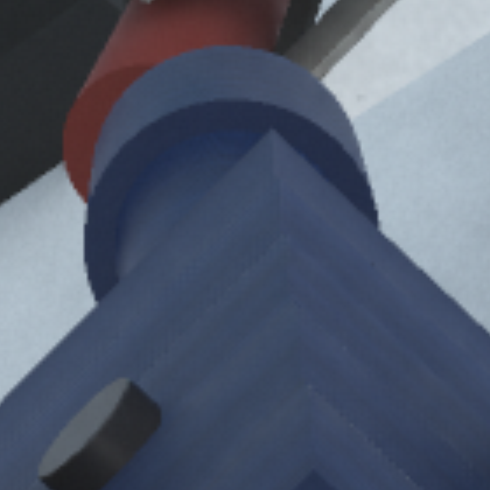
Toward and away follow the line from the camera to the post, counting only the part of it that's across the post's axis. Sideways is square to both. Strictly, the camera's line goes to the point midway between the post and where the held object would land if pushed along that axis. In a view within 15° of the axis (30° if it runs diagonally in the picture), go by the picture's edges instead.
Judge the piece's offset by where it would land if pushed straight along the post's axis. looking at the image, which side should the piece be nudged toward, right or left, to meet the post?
left
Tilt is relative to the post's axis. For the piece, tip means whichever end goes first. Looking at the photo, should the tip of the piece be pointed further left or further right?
It should be pointed further right.
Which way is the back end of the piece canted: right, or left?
It's canted right.
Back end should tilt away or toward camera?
away
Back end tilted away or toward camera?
toward
